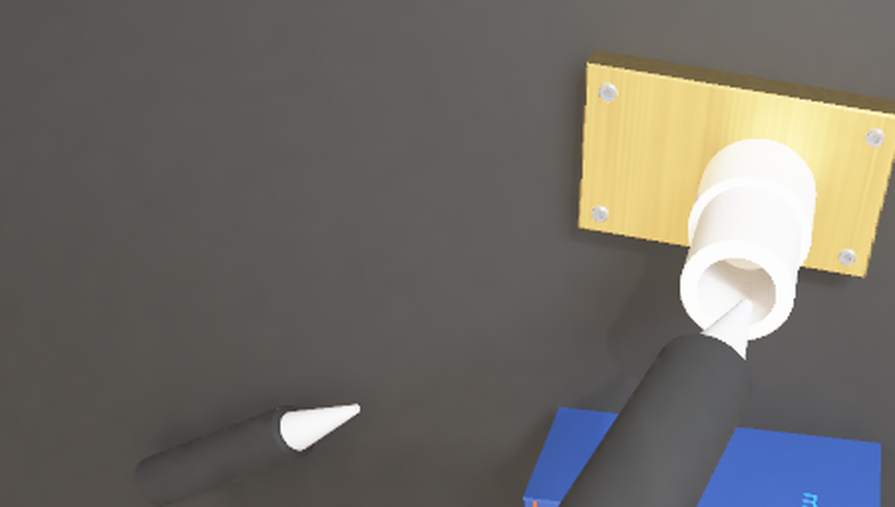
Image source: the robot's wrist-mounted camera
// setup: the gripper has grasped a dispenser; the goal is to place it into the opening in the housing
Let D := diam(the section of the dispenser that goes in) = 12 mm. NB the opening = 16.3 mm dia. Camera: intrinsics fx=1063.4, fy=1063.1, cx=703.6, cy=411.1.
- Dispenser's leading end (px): (746, 304)
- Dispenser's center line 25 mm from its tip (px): (704, 377)
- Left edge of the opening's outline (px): (697, 284)
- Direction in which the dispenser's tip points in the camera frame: [0.31, -0.55, 0.77]
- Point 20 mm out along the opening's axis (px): (724, 348)
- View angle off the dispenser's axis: 33°
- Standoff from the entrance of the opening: 19.6 mm
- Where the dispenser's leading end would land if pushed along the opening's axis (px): (756, 252)
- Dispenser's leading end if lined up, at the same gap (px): (724, 346)

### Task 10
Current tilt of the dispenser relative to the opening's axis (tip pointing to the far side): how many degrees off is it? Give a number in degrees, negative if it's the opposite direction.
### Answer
0

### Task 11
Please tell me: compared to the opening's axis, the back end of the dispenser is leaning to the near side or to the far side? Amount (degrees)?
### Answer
0°

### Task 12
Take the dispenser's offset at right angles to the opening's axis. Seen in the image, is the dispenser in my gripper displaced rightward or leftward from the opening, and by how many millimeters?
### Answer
Rightward, 2.3 mm

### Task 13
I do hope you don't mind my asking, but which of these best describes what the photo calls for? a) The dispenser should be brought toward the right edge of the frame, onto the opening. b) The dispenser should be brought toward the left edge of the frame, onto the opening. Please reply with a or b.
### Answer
b

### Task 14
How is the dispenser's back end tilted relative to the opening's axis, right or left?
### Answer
Left

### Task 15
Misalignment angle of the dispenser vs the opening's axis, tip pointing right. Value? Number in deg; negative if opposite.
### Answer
10

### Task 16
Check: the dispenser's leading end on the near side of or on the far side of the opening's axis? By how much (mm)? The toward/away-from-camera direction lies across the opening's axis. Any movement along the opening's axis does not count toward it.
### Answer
10.0 mm to the near side

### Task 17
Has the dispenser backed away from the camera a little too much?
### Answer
No
